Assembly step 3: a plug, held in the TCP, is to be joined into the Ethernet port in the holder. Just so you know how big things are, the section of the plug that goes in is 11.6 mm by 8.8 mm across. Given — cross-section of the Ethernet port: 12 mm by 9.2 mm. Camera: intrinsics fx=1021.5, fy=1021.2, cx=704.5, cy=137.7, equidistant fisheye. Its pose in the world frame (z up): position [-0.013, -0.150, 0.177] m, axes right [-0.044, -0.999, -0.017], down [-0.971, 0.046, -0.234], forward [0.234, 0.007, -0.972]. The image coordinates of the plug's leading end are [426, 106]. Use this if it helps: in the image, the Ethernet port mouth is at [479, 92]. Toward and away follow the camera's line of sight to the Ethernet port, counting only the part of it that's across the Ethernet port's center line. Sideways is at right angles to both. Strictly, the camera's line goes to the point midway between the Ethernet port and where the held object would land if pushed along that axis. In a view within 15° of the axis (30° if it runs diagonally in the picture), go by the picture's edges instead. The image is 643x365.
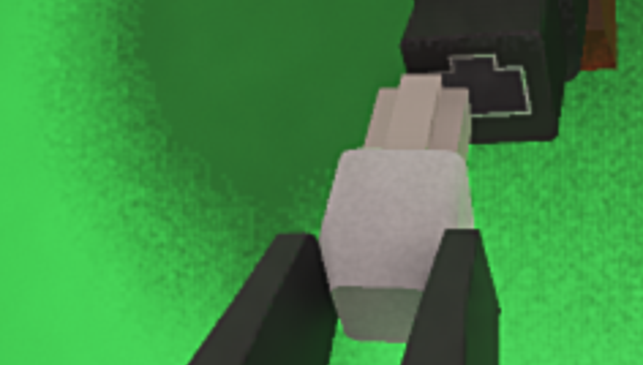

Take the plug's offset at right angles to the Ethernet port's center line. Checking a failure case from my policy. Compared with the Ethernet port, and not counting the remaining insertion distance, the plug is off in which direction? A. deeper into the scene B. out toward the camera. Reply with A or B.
A
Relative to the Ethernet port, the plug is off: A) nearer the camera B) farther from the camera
B
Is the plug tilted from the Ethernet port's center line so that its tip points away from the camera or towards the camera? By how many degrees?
towards, 3°
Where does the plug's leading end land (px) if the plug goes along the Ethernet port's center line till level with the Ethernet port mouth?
[429, 95]
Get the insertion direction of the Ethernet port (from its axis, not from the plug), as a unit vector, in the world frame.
[0.80, 0.00, -0.59]
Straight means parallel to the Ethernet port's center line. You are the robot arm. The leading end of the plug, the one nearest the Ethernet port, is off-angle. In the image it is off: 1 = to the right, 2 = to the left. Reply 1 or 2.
2
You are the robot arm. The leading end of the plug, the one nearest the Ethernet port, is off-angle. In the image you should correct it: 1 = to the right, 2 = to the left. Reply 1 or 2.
1
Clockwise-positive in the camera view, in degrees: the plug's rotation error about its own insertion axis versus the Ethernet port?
6°
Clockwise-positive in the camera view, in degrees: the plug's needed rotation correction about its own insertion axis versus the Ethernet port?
-6°
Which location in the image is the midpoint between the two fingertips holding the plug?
[391, 264]
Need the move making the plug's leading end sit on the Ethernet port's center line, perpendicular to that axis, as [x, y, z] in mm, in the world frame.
[0.0, -6.9, 0.0]
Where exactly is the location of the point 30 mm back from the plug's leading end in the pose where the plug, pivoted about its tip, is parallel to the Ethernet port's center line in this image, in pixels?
[378, 277]
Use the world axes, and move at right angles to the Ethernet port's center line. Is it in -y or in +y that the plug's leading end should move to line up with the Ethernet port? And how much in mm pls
-y, 7 mm
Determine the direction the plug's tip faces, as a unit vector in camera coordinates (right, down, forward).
[-0.05, -0.69, 0.73]
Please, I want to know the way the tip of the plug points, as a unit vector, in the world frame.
[0.84, 0.03, -0.54]
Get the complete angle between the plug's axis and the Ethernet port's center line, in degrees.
4°
